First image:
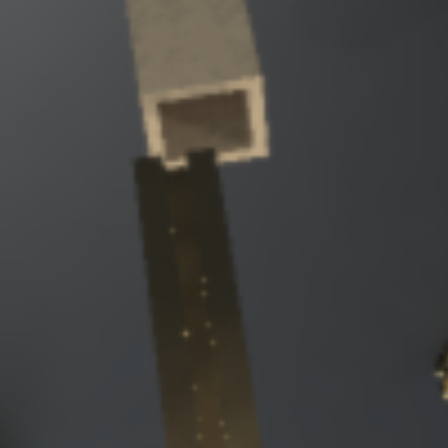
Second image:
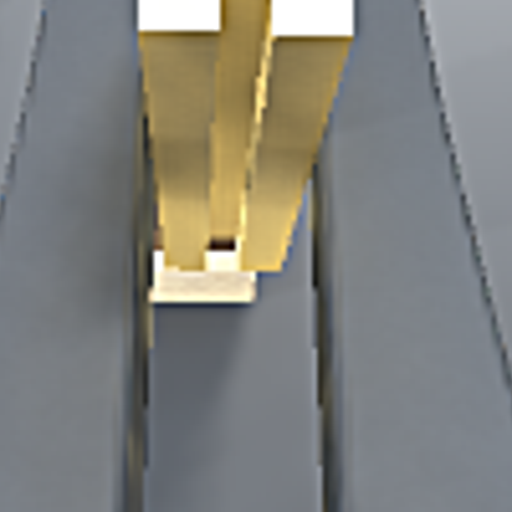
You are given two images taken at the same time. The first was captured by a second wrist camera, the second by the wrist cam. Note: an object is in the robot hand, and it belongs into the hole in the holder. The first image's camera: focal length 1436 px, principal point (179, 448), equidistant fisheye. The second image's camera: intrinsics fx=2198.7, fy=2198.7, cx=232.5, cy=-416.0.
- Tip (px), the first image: (177, 177)
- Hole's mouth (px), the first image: (206, 126)
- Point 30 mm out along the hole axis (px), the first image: (239, 314)
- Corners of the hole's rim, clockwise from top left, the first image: (156, 102), (247, 88), (253, 148), (166, 162)
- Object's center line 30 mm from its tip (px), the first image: (206, 388)
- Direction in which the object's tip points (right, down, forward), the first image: [-0.11, -0.89, 0.45]
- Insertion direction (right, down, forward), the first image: [-0.12, -0.86, 0.49]
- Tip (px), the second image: (223, 211)
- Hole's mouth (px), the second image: (173, 185)
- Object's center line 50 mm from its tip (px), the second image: (231, 110)
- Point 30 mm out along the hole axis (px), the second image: (164, 146)
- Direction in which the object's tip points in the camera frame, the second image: [-0.02, 0.40, 0.92]
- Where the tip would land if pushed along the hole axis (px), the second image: (223, 222)
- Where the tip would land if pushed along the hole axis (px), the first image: (167, 114)
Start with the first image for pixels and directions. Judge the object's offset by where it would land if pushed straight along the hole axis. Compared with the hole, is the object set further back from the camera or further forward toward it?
Further forward
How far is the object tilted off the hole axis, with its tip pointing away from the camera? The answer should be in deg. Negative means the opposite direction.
-2
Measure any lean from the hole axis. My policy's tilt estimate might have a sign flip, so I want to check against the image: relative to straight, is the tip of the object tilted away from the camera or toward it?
The tip is tilted toward the camera.
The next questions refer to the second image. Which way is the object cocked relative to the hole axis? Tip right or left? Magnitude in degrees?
Left, 1°
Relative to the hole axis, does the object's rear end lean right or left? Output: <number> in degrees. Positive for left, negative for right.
-1
